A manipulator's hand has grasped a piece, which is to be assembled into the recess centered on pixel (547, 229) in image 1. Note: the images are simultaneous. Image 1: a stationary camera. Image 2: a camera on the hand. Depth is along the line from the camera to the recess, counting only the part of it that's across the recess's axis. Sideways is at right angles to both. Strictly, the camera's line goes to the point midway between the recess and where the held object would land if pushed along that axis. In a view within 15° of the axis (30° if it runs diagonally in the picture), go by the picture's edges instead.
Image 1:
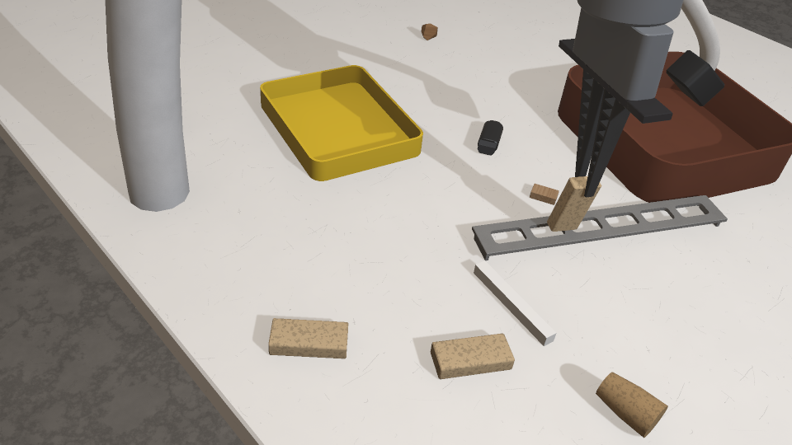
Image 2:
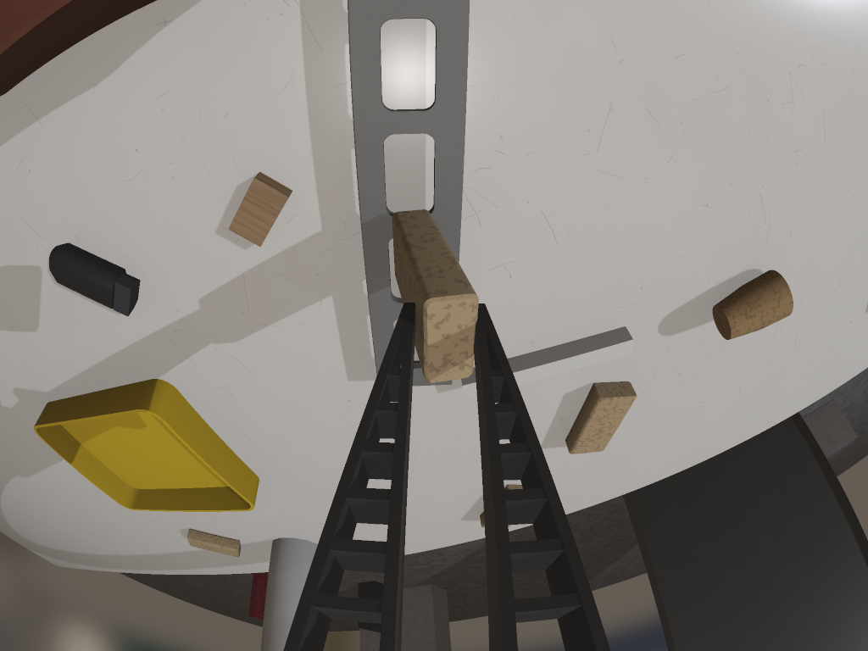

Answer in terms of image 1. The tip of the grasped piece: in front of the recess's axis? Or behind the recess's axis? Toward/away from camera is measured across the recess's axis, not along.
behind
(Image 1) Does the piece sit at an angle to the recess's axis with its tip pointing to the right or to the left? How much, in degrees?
left, 8 deg
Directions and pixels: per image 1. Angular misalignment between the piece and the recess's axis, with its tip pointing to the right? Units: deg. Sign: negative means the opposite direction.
-8
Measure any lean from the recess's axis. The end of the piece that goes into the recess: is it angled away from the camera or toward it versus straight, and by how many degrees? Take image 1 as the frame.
Away from the camera, 5°
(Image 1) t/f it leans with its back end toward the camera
true
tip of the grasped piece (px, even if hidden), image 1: [561, 225]
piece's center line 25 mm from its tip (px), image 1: [572, 206]
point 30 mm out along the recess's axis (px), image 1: [555, 203]
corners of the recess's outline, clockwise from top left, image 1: [528, 225], [558, 221], [566, 234], [535, 238]
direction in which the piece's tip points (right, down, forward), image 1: [-0.17, 0.64, 0.75]
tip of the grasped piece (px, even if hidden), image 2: [411, 244]
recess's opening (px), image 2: [411, 271]
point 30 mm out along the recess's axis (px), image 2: [413, 323]
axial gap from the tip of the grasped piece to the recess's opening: 3 mm
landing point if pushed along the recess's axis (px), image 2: [411, 240]
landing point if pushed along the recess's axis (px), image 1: [561, 228]
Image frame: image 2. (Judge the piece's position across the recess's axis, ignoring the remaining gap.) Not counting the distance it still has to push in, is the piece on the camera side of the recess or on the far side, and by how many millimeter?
On the camera side, 13 mm.
